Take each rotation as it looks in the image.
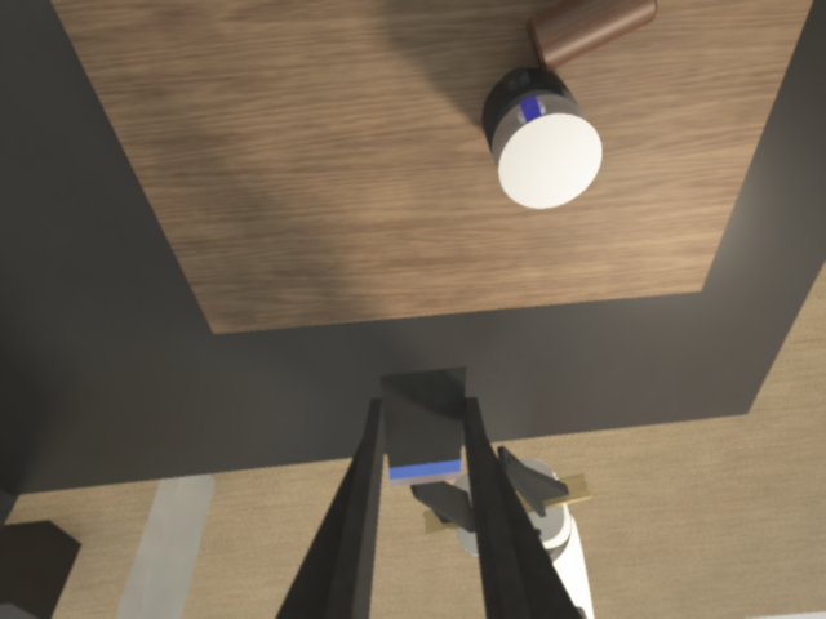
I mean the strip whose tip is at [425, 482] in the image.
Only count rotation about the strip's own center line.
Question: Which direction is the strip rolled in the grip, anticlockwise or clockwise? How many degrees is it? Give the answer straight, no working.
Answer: 7 degrees anticlockwise
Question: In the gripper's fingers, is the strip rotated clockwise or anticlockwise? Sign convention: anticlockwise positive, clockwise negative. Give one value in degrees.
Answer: +7
